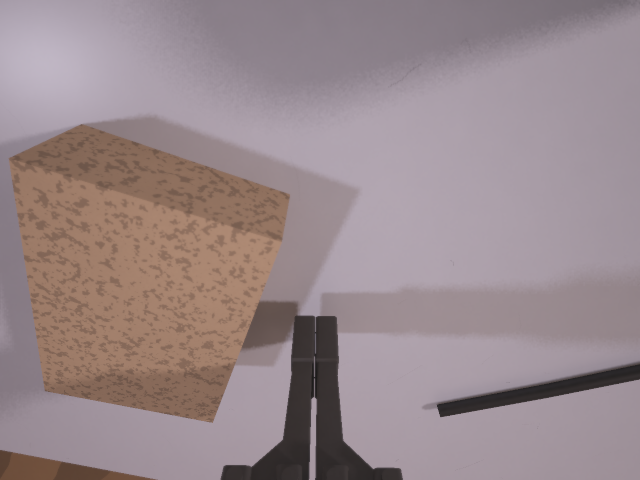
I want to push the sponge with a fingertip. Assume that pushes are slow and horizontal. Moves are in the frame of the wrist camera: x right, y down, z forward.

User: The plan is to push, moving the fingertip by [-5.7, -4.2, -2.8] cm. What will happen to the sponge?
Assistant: It slides, and turns counterclockwise by about 35° (seen from above).

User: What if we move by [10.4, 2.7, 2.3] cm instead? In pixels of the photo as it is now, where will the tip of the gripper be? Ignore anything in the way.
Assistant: [519, 376]

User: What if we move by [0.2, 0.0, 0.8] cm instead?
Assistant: [319, 330]
